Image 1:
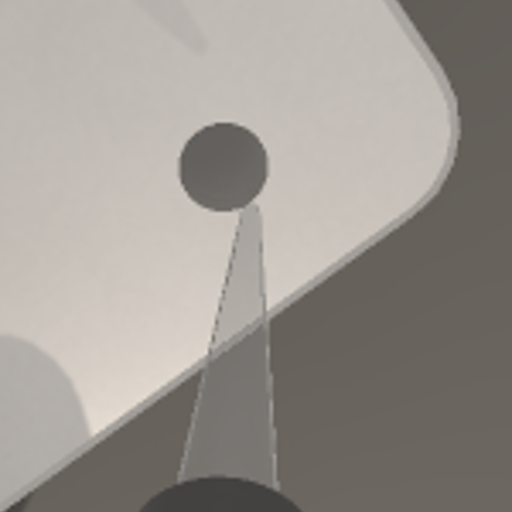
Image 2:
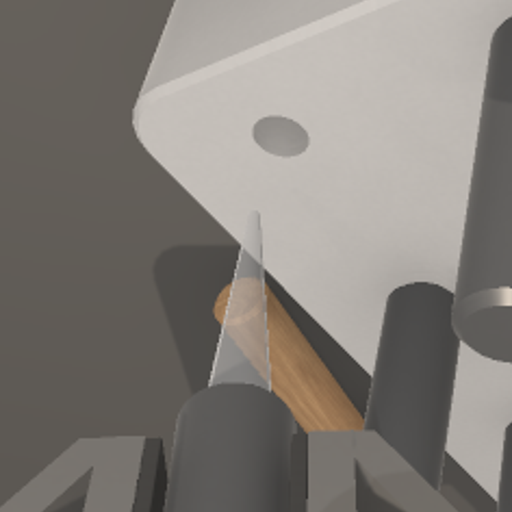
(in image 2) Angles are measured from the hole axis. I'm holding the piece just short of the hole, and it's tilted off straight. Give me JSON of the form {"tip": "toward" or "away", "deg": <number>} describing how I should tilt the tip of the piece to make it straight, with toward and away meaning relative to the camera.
{"tip": "toward", "deg": 21}
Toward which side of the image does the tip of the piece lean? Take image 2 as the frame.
Left
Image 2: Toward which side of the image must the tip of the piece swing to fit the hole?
Right
